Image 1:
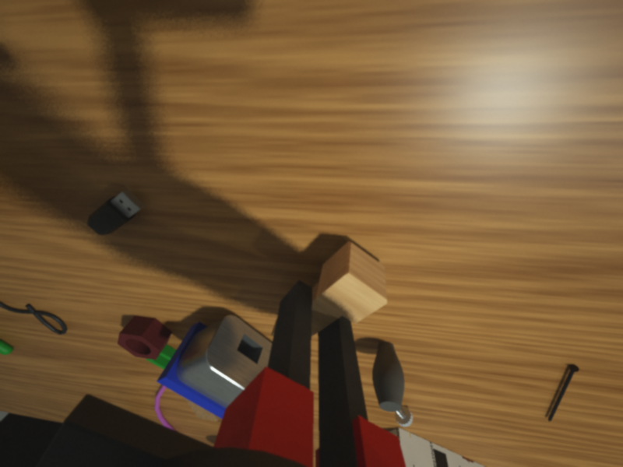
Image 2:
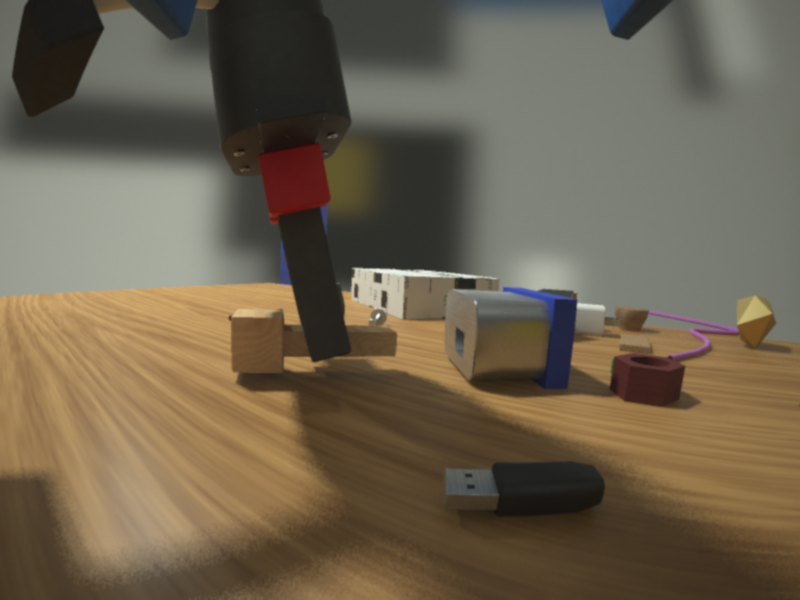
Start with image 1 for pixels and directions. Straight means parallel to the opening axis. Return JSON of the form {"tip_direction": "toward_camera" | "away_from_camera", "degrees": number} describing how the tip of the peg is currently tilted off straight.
{"tip_direction": "away_from_camera", "degrees": 9}

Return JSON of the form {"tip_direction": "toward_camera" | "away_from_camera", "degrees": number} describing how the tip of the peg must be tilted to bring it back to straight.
{"tip_direction": "toward_camera", "degrees": 9}

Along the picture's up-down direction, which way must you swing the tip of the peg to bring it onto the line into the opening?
Upward
